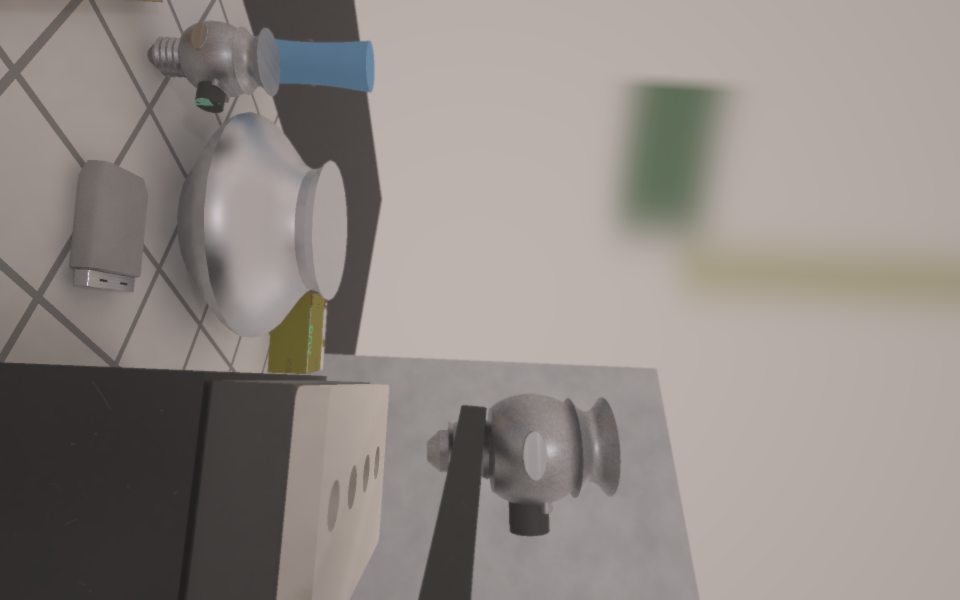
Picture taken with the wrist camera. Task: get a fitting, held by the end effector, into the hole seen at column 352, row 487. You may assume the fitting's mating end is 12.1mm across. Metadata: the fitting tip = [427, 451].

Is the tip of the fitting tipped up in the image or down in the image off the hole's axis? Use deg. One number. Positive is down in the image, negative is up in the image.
3.9
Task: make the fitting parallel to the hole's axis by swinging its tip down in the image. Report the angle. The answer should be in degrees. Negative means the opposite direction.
-3.9
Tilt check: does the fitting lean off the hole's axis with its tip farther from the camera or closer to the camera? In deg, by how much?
closer, 1.3°
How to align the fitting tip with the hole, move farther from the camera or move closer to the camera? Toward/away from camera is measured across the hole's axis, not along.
farther
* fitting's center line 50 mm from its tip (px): [592, 446]
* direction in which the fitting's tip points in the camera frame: [-1.00, 0.01, -0.07]
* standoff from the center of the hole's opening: 22 mm
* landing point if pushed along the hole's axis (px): [352, 448]
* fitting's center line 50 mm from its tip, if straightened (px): [594, 457]
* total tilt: 4.1°
